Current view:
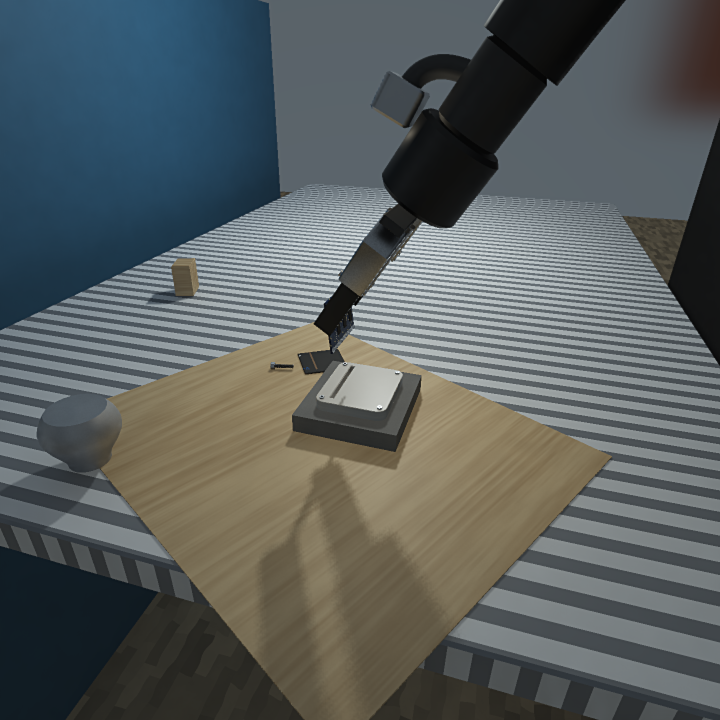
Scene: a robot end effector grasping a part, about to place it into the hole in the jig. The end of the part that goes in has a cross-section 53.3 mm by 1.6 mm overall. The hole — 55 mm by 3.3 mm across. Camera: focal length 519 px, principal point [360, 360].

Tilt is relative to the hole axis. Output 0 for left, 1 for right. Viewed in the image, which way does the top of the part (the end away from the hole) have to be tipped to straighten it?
1
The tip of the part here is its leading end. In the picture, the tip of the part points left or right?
right
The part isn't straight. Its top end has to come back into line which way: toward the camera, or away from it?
toward
